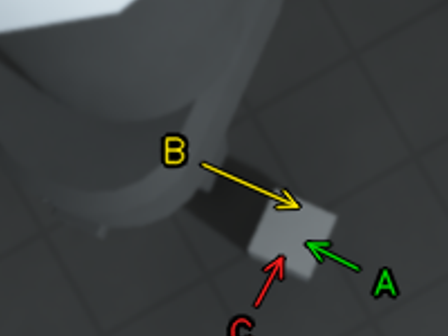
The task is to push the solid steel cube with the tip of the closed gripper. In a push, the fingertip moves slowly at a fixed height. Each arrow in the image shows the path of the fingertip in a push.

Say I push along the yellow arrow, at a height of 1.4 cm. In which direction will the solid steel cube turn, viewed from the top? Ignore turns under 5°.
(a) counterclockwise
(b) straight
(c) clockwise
c
